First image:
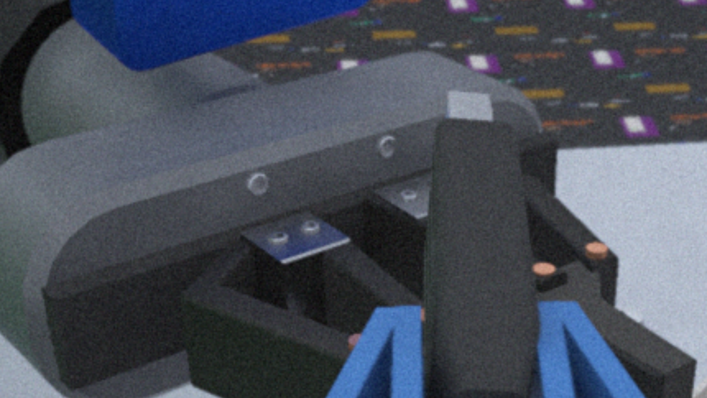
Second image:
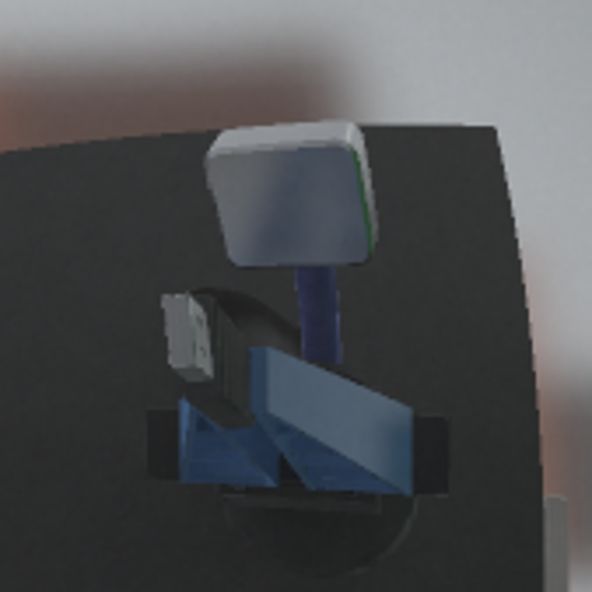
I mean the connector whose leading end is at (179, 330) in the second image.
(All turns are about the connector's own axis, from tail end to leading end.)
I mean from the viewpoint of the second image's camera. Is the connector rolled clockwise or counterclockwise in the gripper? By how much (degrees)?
7° counterclockwise
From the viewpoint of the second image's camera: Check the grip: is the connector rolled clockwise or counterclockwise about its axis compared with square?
counterclockwise
